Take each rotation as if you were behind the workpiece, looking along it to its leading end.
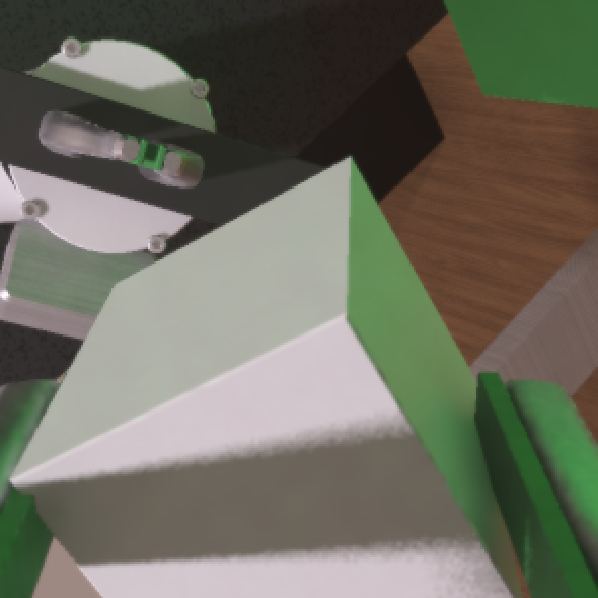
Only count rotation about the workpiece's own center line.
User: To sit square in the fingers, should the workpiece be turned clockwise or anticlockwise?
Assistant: clockwise
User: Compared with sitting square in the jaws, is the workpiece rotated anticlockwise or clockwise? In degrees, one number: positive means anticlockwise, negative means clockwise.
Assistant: 30
